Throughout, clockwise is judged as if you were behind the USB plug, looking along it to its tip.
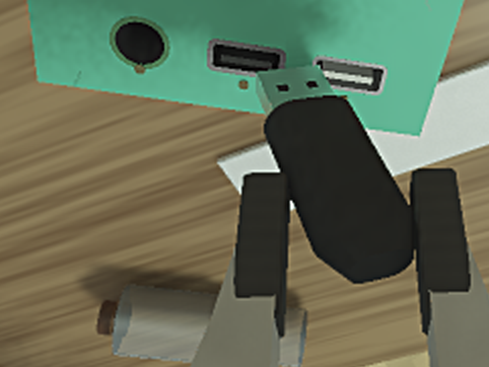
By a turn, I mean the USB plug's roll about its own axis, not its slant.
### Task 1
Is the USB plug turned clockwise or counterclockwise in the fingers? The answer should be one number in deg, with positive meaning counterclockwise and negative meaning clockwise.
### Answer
-9

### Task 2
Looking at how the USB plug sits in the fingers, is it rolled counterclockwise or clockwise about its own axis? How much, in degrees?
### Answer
9° clockwise
